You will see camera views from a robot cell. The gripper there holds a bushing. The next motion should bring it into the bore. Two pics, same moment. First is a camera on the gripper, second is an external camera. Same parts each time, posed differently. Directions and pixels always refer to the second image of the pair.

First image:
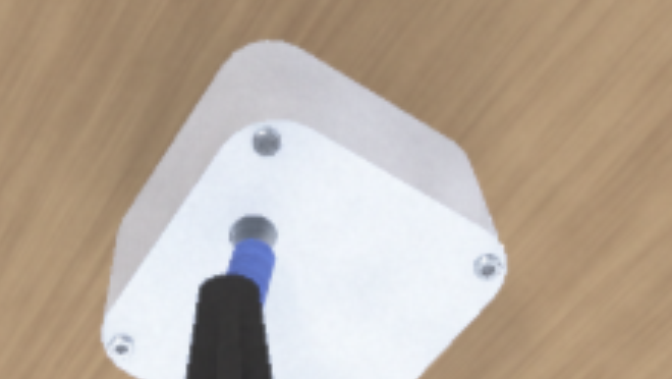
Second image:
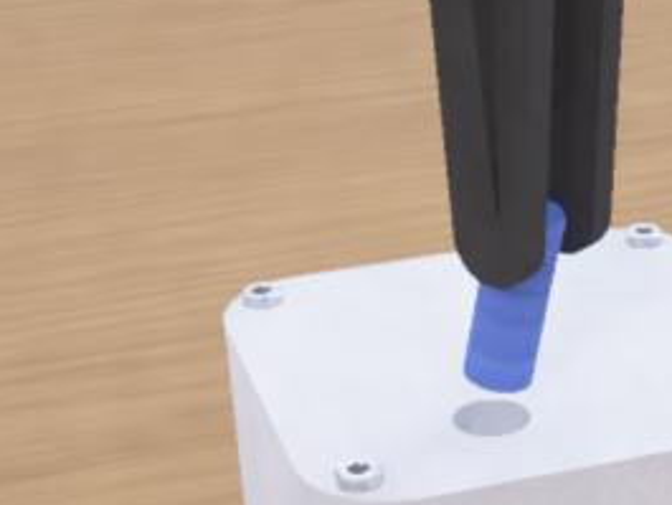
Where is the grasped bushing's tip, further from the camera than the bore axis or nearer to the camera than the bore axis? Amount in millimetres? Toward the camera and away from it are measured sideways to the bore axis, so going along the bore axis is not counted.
further, 1.0 mm

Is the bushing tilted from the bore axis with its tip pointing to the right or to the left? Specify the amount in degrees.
left, 11 degrees

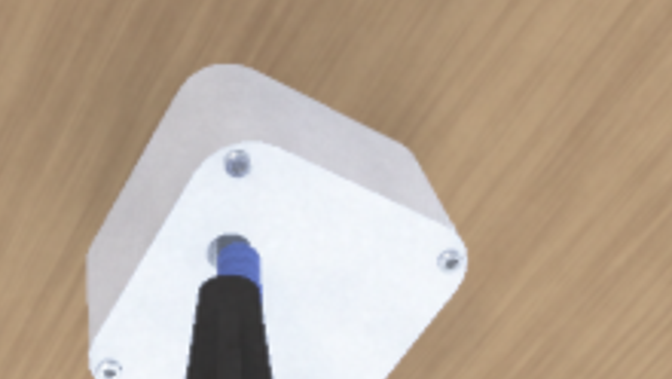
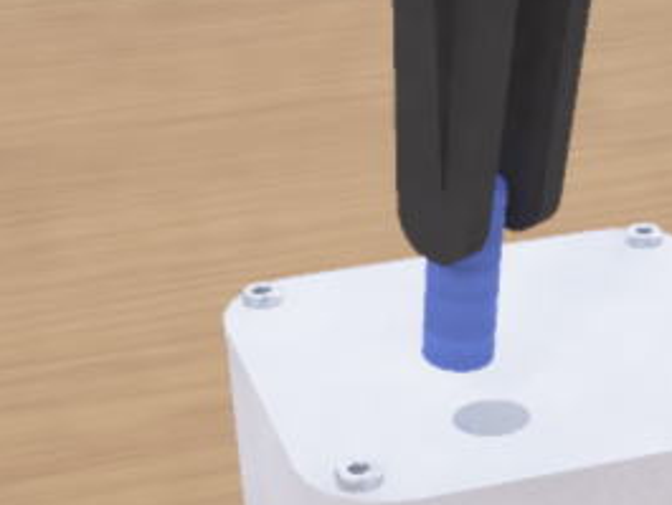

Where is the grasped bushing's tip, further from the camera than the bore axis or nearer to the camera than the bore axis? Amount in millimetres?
nearer, 2.6 mm

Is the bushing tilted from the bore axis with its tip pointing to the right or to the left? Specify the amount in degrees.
left, 5 degrees

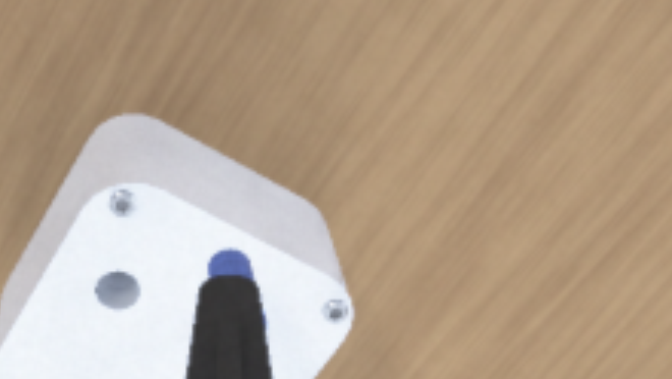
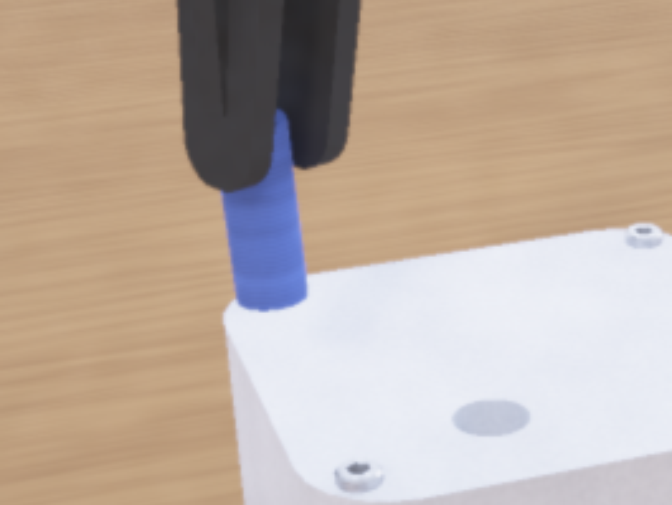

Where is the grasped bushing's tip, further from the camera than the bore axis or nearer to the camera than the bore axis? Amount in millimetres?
further, 6.0 mm

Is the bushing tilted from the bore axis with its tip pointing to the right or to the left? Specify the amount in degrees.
right, 2 degrees
